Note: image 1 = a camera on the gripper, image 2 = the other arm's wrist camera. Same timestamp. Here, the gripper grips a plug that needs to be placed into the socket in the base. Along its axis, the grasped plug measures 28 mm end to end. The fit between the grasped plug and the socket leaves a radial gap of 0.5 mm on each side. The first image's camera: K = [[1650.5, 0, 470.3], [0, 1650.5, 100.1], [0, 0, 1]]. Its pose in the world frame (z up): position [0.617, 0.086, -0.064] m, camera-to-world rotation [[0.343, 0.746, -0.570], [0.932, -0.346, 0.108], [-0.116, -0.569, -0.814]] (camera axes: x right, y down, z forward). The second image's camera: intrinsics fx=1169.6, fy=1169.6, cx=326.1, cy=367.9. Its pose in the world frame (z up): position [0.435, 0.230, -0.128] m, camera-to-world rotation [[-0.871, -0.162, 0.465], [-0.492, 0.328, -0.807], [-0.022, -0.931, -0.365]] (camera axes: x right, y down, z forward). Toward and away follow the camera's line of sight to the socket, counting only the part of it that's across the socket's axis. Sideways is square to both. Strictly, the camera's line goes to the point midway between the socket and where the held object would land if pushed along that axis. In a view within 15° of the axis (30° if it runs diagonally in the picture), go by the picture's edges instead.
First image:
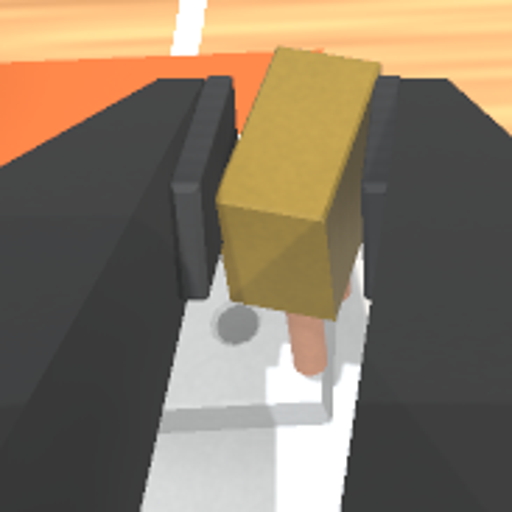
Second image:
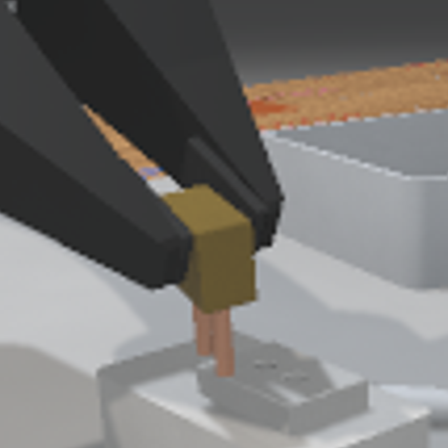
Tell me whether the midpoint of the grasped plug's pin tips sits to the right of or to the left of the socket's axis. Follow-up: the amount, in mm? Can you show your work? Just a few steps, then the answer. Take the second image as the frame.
Leading end at (215, 361), socket at (280, 370)
Gap along the axis ≈ 2.3 mm
Pushed straight in, it lands at (216, 374)
Its miss has a component of 64.0 px left
Scale that way ≈ 6.01 px/mm
Offset = 64.0 / 6.01 = 10.6 mm
=> left, 10.6 mm
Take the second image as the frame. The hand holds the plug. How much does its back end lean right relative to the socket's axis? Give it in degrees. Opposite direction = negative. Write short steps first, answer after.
Leading end at (215, 361)
20 mm back along its center line: (205, 252)
If it were straight, that would be at (208, 244)
The difference has a component of 2.8 px left
At about 6.35 px/mm, that's 2.8 / 6.35 = 0.4 mm
Its back end leans asin(0.4 / 20) = 1° that way, so its leading end points right
=> -1
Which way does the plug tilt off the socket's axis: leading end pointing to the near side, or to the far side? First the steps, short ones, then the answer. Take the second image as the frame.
If it were straight, the plug would be seen about 69° from end-on
It's seen about 60° from end-on
Its back end leans 69 - 60 = 9° to the near side, so its leading end points to the far side
=> far side
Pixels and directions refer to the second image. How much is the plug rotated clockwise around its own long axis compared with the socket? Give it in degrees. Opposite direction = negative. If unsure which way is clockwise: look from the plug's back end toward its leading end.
13
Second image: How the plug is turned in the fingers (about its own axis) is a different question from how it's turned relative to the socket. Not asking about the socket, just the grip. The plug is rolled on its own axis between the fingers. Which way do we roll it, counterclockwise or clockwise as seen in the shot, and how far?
Counterclockwise, 13°
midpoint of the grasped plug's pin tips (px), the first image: (322, 324)
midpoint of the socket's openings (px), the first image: (239, 284)
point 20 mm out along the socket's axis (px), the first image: (185, 172)
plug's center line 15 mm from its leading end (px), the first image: (311, 224)
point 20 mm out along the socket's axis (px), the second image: (275, 255)
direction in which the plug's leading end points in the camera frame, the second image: [0.03, 0.86, 0.52]
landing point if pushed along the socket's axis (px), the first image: (327, 336)
